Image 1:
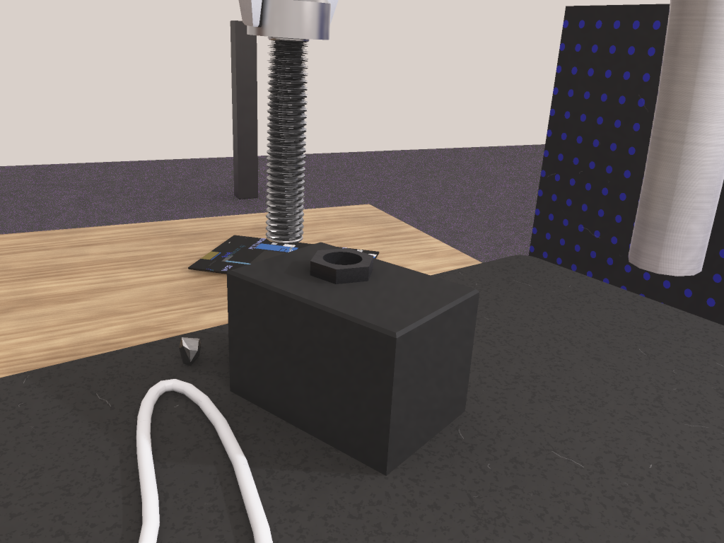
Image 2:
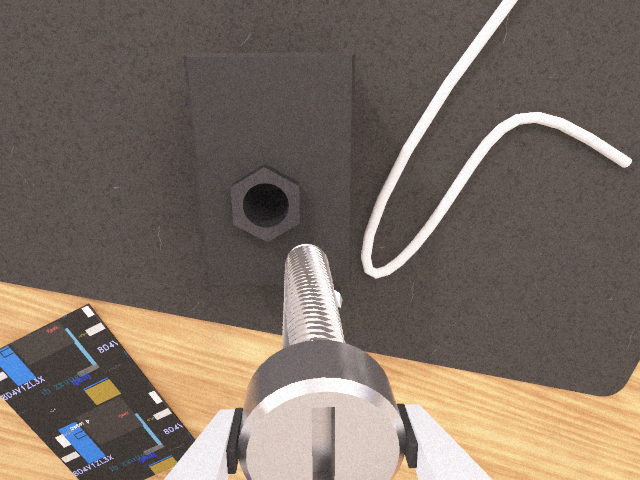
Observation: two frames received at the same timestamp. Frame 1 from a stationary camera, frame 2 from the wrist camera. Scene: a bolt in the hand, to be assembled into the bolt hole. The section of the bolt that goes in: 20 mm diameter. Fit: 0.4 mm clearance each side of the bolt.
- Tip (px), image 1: (284, 238)
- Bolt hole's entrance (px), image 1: (342, 258)
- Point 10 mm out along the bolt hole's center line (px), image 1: (343, 240)
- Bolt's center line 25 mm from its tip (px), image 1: (285, 191)
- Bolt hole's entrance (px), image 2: (265, 205)
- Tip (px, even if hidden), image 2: (306, 263)
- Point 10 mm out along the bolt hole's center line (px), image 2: (264, 212)
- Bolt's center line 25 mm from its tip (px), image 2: (308, 285)
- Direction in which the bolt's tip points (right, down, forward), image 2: [-0.06, -0.32, 0.95]
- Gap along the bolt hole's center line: 9 mm
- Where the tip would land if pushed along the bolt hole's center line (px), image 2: (305, 255)
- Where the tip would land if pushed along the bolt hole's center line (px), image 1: (284, 254)
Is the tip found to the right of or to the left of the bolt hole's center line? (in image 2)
Right
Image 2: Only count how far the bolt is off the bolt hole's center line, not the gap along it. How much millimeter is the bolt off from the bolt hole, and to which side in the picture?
19 mm to the right
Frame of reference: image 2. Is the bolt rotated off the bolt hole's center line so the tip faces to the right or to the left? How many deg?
0 deg
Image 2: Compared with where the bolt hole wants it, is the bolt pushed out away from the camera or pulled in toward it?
Pushed out
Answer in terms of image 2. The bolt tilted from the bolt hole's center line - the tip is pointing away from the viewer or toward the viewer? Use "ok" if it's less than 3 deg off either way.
ok
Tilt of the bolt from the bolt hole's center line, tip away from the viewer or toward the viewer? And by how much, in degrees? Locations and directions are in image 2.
Away, 1 deg
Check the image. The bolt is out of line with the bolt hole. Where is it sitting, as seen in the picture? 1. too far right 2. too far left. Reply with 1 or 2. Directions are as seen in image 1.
2
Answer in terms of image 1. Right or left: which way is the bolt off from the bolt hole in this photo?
It's off to the left.
